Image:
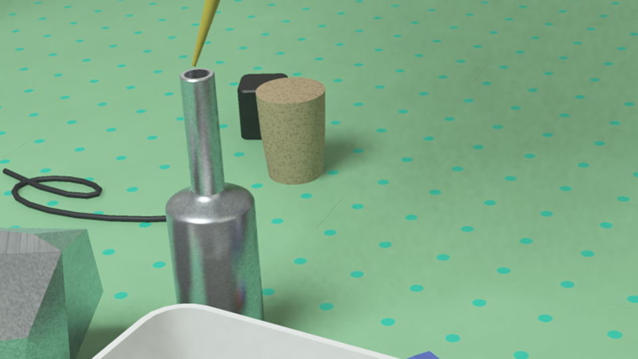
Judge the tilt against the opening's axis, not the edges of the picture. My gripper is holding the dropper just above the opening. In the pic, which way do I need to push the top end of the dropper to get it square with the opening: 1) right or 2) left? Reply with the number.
2
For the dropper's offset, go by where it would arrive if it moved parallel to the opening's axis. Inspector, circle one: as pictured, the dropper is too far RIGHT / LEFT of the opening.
Left
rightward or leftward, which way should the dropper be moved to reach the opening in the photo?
rightward
